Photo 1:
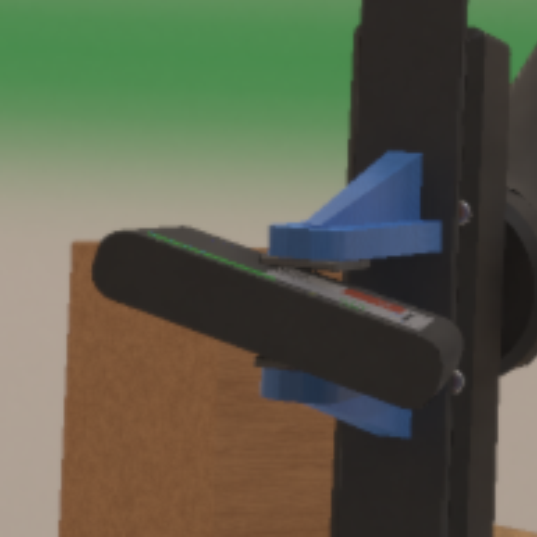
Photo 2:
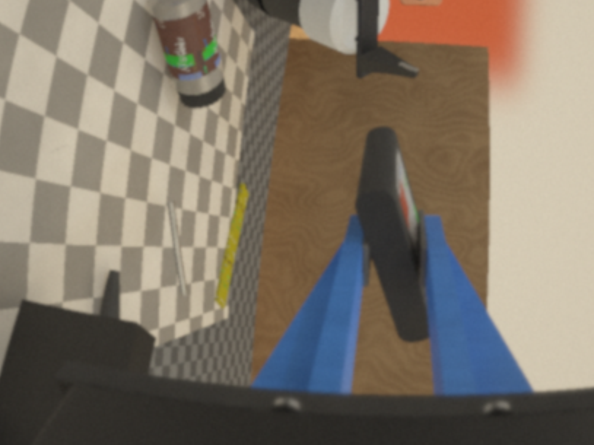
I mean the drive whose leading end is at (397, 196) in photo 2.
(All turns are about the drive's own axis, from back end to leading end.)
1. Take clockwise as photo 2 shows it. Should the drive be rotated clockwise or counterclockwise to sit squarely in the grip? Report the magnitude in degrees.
clockwise, 15°
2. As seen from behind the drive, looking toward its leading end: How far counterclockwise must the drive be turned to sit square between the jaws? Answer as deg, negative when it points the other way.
-15
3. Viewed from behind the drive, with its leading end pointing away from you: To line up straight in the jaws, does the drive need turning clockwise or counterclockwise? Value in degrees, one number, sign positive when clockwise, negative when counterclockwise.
+15
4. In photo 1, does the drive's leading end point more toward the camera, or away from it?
toward
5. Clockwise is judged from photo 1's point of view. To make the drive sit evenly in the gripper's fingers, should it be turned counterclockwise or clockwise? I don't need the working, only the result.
counterclockwise
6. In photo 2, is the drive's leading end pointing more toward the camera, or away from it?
away
